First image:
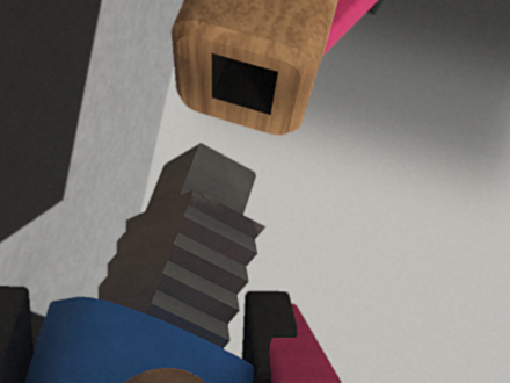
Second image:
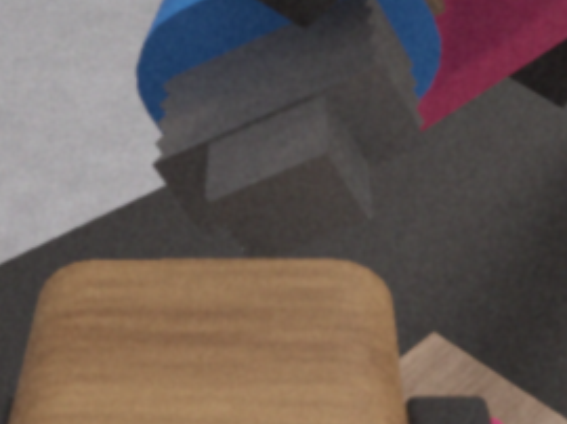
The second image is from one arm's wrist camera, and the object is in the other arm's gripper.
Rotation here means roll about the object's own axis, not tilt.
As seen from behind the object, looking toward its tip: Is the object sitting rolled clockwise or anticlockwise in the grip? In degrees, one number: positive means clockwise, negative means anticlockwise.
25
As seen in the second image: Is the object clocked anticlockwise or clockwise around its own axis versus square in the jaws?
anticlockwise
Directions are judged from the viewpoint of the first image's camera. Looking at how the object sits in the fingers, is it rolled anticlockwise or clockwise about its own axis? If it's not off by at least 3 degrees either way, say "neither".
clockwise
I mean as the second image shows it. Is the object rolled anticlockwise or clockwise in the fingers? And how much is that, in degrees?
anticlockwise, 25 degrees
